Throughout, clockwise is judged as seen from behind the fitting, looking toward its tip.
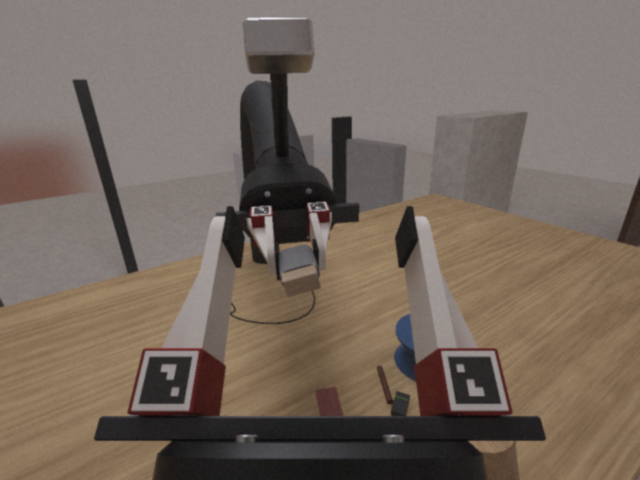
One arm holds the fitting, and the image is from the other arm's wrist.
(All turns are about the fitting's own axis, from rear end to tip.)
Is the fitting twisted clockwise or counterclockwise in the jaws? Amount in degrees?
11.4° clockwise

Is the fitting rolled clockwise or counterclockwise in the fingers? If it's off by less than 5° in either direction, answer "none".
clockwise
